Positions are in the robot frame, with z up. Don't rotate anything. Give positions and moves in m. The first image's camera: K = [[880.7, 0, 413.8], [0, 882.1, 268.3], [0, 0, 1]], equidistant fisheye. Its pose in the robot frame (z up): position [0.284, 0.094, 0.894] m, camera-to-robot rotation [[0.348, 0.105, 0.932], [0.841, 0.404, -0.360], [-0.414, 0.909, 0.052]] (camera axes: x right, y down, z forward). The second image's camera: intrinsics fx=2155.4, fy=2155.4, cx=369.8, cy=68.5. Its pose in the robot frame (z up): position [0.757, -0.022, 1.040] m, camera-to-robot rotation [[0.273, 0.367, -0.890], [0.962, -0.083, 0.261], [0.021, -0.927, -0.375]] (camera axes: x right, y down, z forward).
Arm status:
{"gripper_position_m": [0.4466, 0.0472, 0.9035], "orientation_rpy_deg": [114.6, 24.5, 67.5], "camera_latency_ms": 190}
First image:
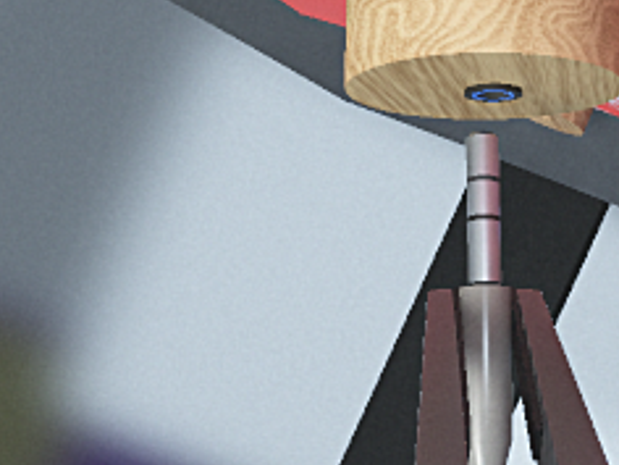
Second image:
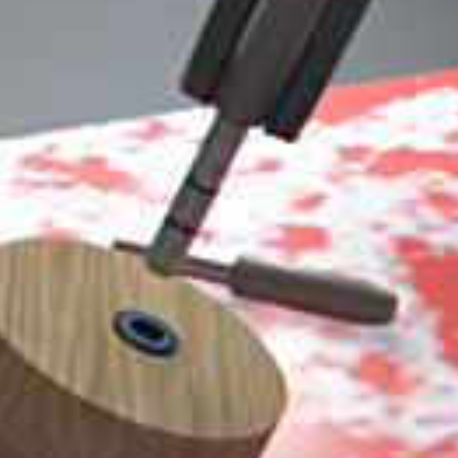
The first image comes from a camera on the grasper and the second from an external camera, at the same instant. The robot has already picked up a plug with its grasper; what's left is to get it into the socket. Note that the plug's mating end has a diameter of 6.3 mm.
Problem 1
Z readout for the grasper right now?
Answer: 0.9035 m
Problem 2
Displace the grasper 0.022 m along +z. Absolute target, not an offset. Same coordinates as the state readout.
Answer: [0.4466, 0.0472, 0.9255]
